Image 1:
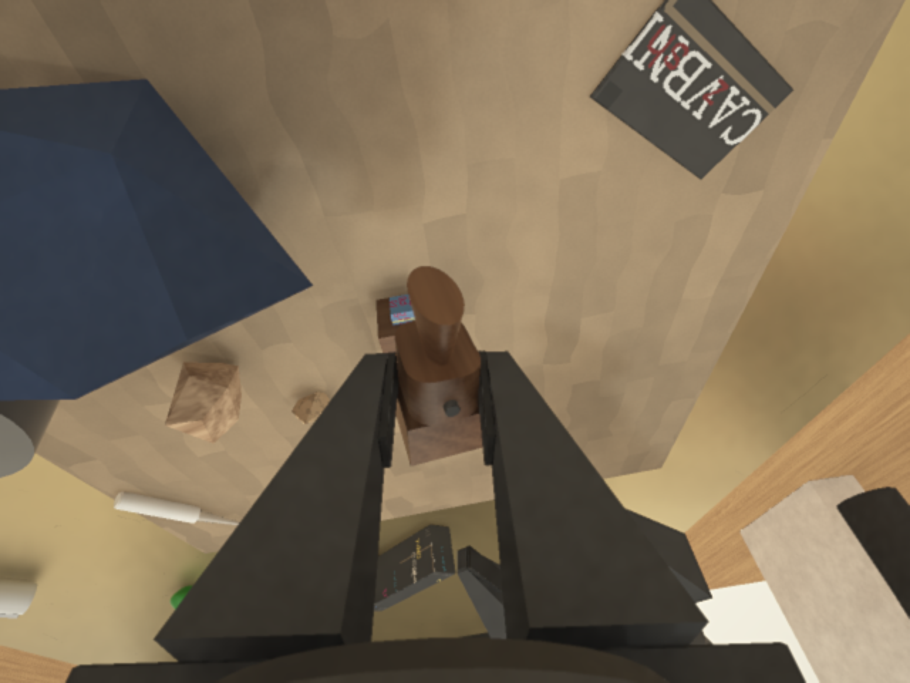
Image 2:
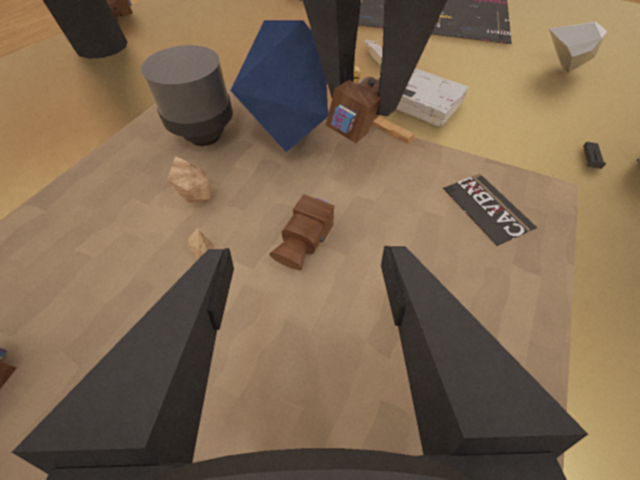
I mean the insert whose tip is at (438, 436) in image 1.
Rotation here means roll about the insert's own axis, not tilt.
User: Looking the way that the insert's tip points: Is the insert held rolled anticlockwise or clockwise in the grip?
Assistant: anticlockwise

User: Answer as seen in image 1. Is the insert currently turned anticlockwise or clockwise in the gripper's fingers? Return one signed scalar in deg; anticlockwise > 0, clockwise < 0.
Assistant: 16

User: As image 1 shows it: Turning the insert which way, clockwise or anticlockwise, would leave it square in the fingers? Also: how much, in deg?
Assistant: 16 degrees clockwise
